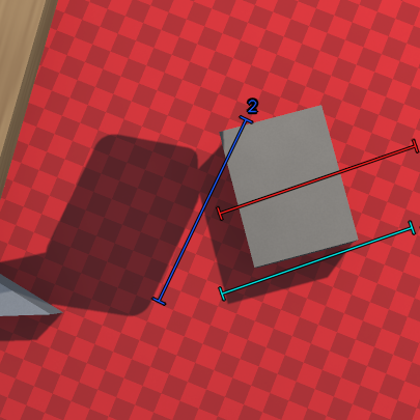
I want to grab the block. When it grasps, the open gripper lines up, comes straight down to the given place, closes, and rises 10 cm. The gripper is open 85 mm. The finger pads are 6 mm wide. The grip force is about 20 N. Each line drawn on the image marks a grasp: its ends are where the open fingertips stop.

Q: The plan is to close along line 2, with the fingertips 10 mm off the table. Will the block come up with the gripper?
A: No
